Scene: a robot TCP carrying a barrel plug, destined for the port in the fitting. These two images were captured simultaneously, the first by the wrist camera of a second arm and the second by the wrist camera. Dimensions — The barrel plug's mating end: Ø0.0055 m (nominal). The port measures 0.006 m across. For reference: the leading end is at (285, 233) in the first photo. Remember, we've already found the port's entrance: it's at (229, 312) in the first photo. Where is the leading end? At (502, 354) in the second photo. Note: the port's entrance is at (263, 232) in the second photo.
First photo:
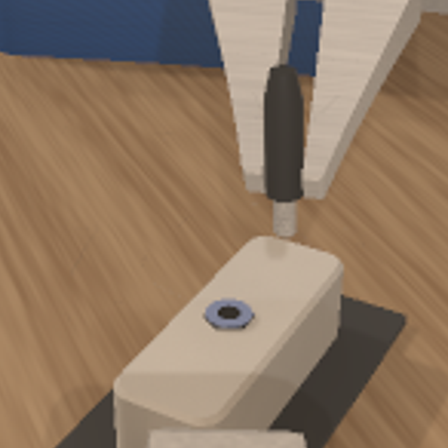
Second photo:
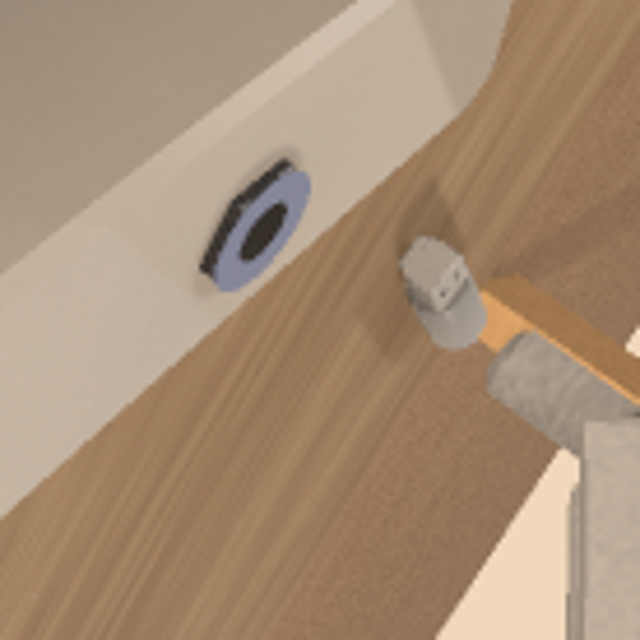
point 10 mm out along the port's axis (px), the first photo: (229, 280)
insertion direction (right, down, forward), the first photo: [0.04, 0.77, 0.64]
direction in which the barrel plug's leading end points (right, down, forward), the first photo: [0.08, 0.78, 0.62]
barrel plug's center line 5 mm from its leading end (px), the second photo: (559, 396)
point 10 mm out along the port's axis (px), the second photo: (357, 302)
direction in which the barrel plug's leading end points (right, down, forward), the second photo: [-0.80, -0.56, 0.19]
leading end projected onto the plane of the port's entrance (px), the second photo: (238, 164)
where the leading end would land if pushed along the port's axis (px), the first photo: (280, 317)
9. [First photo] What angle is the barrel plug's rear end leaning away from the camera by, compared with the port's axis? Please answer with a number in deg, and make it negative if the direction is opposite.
+1
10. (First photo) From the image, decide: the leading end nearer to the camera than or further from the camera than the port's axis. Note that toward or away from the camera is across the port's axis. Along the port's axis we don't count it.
nearer
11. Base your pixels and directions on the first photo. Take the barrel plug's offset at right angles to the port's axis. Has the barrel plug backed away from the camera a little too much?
No
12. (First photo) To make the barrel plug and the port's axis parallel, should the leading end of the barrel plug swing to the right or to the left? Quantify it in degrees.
3° left
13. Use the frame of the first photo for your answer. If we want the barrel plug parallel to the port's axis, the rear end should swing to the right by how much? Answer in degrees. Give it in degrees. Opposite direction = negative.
+3
